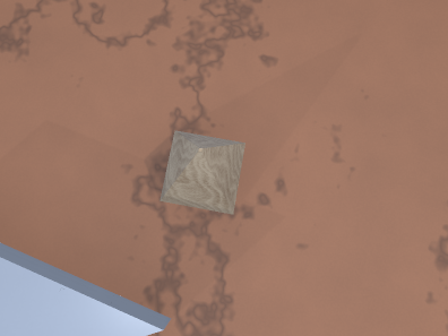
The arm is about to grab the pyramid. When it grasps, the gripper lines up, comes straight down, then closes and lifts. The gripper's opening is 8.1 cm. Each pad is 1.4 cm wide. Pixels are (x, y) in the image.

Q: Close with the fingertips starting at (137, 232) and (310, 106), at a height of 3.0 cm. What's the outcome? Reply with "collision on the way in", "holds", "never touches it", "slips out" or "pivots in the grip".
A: slips out
